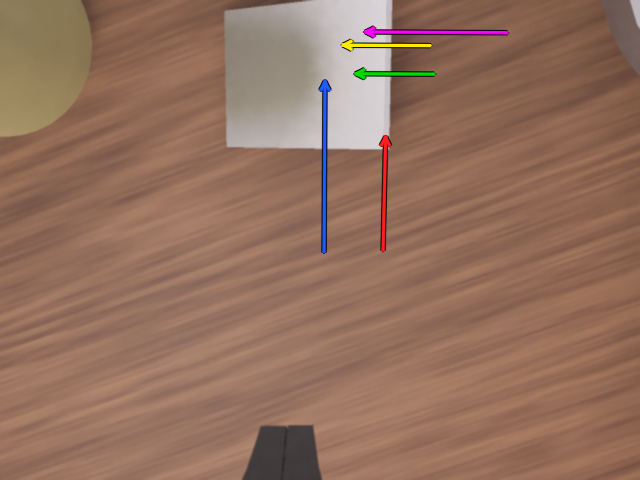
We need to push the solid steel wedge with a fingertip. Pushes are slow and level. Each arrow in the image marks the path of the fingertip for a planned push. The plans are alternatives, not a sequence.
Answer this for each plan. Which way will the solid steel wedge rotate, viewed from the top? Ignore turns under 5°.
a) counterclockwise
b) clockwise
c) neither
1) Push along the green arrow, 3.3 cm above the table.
c
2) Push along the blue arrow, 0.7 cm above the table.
c
